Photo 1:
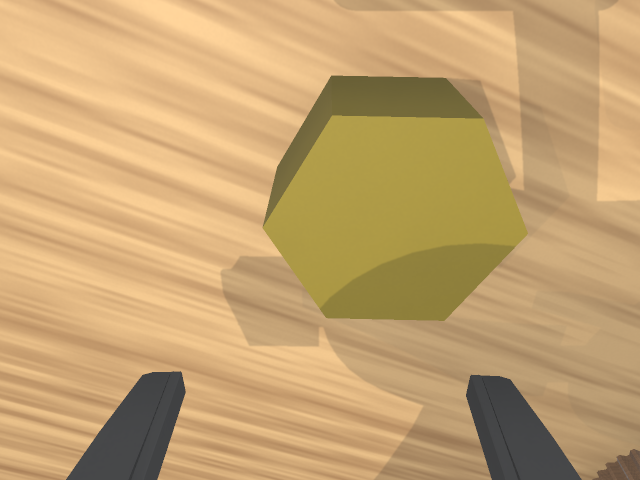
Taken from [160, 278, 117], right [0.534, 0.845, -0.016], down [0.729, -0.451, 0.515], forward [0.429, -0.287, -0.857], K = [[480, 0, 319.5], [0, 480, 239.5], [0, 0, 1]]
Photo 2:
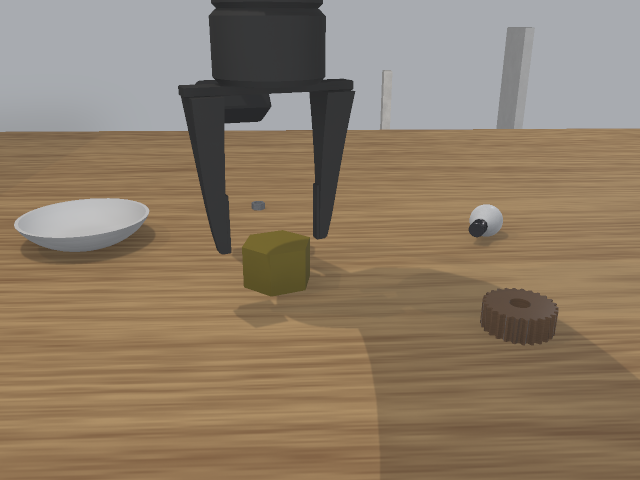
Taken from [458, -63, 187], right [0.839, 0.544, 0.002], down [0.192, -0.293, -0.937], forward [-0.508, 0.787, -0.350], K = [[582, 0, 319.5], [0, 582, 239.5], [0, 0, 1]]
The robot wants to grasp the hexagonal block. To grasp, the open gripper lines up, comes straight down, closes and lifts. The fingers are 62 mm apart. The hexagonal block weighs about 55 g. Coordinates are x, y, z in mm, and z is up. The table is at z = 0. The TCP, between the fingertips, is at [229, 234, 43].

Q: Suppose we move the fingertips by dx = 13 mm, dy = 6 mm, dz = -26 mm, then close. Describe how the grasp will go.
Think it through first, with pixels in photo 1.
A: Open fingertips: [256, 331] and [483, 333]
Their height above the table: 18 mm
Way in: clear.
Between the pads: nothing. They close 13 mm to the side of it.
Answer: The fingers miss it, and close on air.
